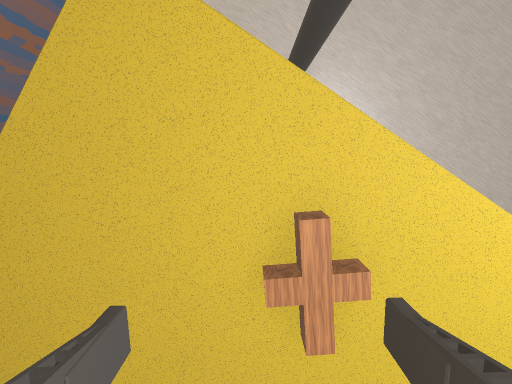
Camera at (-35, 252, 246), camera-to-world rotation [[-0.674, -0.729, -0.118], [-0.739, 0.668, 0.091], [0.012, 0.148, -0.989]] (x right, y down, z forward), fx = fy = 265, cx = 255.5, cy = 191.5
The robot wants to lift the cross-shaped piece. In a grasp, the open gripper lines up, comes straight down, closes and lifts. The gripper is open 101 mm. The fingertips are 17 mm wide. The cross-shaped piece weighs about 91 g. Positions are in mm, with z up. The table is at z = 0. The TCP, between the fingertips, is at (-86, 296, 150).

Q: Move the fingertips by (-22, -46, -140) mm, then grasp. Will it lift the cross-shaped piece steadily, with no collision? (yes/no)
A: yes
